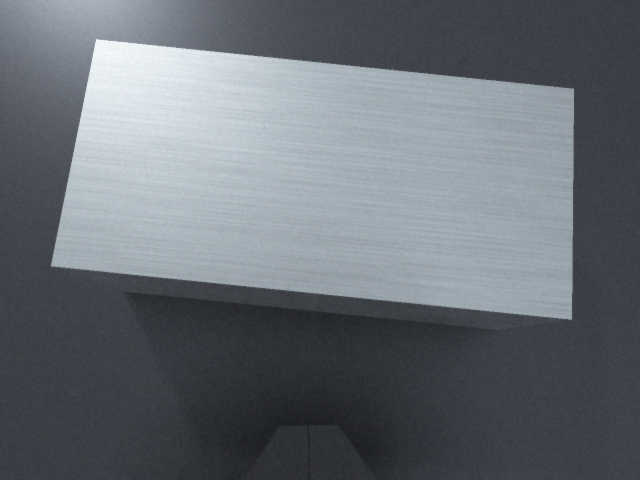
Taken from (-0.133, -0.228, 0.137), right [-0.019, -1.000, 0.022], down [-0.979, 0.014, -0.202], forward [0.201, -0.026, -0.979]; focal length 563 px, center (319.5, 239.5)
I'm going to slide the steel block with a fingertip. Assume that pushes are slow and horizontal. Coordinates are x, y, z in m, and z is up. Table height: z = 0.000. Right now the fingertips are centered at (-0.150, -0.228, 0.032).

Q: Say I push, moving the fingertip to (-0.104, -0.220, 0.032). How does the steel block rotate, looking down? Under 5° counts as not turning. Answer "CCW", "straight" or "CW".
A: CW

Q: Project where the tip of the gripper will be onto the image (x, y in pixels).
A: (264, 199)

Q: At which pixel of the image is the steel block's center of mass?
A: (321, 202)

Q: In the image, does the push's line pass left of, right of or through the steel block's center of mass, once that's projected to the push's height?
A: Left of it

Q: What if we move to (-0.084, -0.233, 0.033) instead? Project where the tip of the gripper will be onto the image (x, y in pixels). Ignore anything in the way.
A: (330, 98)

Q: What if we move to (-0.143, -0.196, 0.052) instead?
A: (83, 427)
